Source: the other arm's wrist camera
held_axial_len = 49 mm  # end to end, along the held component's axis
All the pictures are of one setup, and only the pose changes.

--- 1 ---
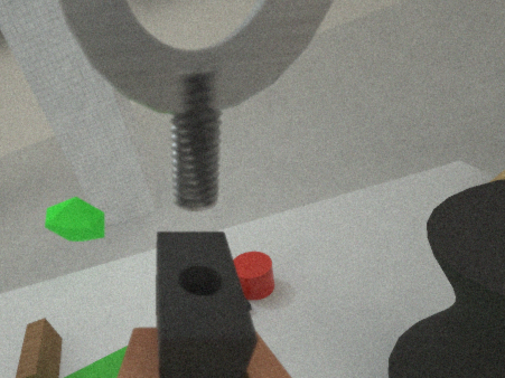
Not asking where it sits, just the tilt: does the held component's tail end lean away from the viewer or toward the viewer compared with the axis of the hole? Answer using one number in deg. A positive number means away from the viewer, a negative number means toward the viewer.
5
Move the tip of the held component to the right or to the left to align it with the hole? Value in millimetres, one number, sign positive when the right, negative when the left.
3
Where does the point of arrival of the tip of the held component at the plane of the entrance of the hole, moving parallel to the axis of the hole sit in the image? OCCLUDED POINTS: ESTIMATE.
(188, 271)

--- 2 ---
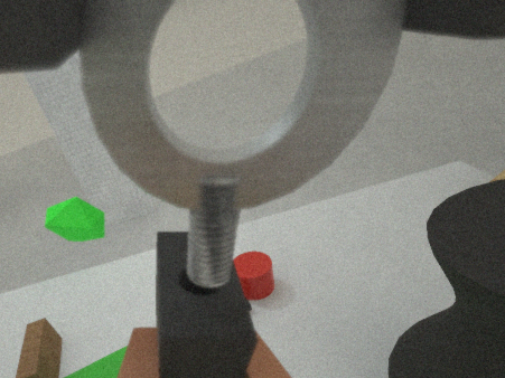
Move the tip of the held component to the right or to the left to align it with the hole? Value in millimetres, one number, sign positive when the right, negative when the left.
-1
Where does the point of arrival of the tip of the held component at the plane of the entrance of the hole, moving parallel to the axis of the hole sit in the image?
(205, 292)

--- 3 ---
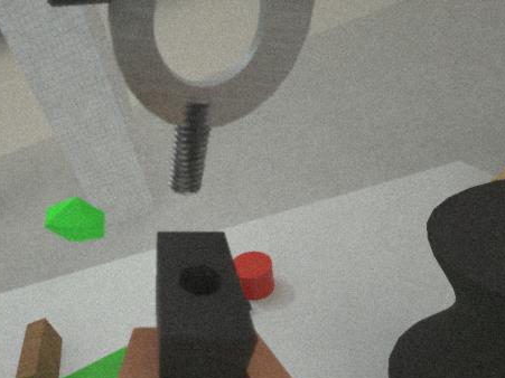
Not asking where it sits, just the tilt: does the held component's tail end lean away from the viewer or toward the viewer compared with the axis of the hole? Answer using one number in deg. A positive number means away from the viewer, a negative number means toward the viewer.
1
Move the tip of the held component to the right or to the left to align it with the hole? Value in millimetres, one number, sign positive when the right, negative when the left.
6
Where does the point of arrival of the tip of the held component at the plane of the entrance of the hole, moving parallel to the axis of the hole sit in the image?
(182, 219)

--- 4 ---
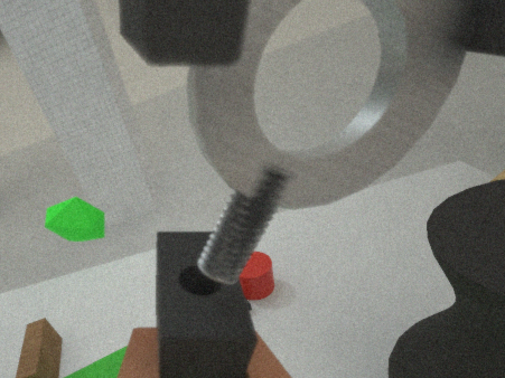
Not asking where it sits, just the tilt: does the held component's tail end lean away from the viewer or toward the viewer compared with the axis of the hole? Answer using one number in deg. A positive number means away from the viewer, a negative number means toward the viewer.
15
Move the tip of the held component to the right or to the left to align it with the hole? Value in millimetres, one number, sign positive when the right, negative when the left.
-3
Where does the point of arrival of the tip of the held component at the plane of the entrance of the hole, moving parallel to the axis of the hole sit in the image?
(212, 294)

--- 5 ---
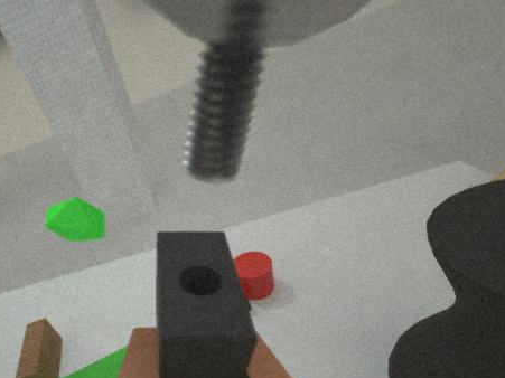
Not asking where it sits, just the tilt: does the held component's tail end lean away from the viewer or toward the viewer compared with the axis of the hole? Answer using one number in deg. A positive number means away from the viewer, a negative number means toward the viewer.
2
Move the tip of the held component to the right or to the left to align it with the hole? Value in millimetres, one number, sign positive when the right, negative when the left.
1
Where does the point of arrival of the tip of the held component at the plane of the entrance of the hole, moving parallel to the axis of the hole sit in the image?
(193, 296)
